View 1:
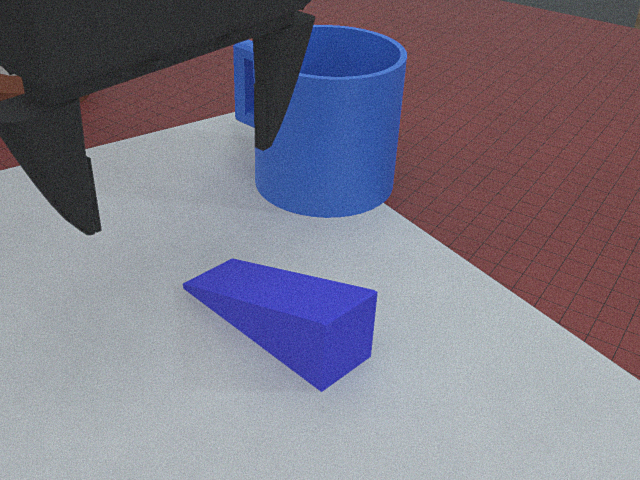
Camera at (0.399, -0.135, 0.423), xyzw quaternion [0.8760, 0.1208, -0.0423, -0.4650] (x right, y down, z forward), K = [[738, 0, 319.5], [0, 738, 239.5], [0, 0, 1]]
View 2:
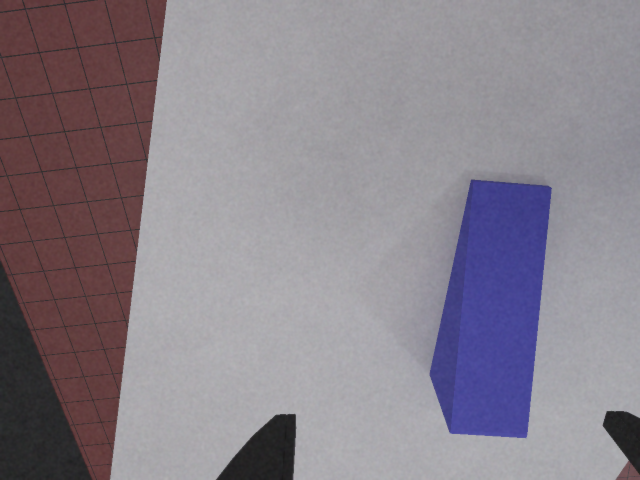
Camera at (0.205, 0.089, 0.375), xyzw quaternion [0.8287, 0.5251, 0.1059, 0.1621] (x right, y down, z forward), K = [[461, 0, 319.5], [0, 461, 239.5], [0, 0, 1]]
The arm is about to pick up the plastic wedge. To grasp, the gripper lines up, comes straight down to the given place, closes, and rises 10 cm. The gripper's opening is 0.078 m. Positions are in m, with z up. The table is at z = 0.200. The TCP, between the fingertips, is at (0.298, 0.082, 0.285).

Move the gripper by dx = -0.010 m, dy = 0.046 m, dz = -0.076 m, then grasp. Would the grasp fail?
Yes

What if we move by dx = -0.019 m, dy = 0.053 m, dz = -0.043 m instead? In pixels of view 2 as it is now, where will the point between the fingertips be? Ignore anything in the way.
(556, 213)

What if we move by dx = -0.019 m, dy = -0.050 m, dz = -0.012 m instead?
(248, 398)
